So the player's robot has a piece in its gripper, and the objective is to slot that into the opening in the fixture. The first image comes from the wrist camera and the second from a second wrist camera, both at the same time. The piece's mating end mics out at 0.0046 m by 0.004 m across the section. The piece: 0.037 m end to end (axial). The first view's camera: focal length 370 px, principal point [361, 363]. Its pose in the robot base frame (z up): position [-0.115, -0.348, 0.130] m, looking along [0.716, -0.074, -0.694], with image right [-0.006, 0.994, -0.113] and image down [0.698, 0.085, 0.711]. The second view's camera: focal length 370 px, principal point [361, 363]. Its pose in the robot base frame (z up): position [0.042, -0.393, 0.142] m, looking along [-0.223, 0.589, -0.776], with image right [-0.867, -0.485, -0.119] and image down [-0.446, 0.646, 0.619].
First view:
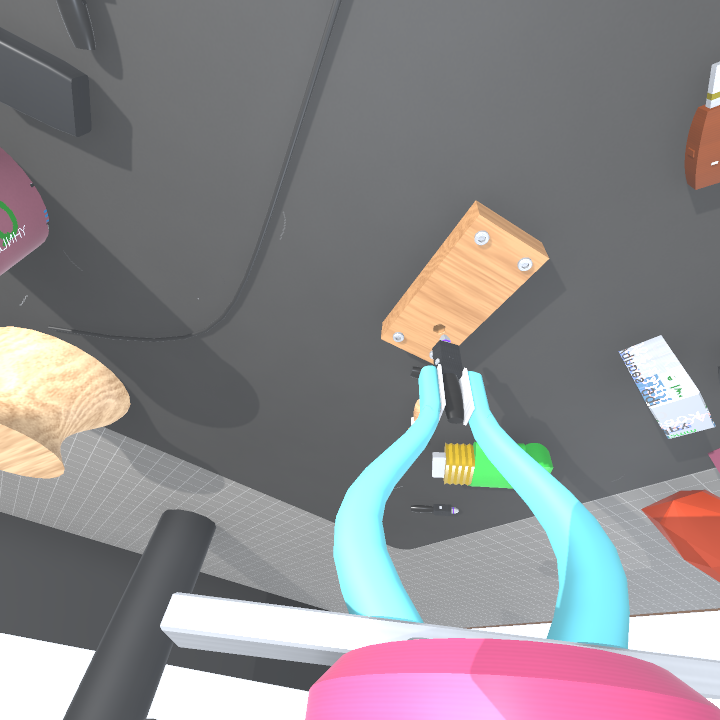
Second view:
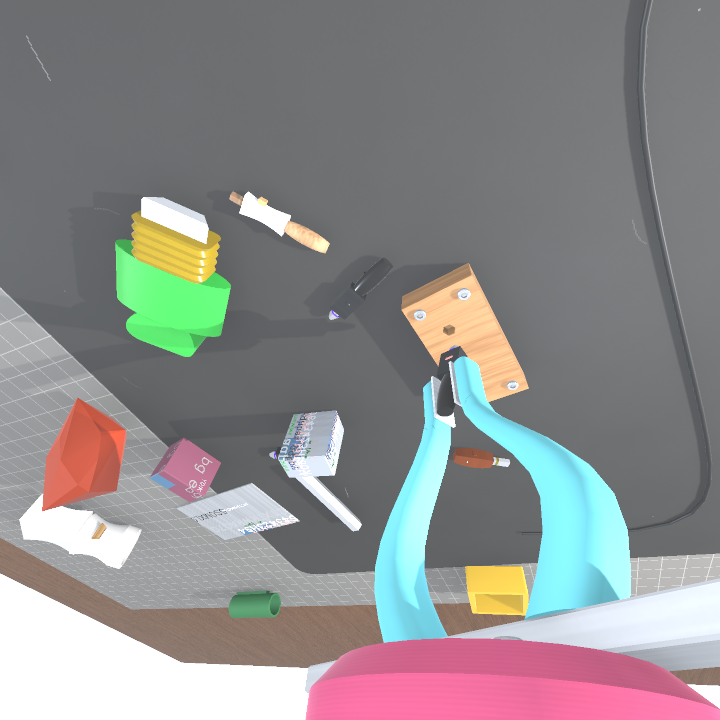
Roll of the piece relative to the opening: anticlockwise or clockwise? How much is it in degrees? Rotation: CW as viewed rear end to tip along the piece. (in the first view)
5.9° anticlockwise
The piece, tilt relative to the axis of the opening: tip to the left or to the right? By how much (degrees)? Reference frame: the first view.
3.3° left
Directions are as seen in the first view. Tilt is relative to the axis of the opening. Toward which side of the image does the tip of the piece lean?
Left
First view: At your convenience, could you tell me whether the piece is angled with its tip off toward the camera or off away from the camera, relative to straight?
Toward
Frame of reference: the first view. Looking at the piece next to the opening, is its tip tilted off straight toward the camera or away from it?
Its tip is tilted off toward the camera.
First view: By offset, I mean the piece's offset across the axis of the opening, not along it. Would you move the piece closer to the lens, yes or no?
No
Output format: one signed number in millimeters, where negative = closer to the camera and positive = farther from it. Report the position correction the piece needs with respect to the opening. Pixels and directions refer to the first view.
3.0
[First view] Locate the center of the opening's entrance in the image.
[439, 329]
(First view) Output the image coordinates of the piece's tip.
[443, 336]
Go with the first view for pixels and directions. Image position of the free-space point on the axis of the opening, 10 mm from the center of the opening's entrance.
[440, 345]
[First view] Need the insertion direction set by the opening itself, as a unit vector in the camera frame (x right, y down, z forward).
[0.11, -0.71, 0.69]
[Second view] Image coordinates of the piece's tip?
[455, 347]
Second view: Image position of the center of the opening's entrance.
[449, 330]
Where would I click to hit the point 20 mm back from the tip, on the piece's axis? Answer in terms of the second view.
[450, 379]
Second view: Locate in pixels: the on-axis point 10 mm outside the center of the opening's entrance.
[450, 344]
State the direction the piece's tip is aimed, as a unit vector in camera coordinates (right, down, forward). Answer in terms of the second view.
[0.28, -0.60, 0.75]
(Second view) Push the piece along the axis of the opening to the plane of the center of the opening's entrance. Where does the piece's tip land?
[453, 335]
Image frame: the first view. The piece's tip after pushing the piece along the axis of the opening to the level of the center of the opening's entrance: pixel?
[443, 323]
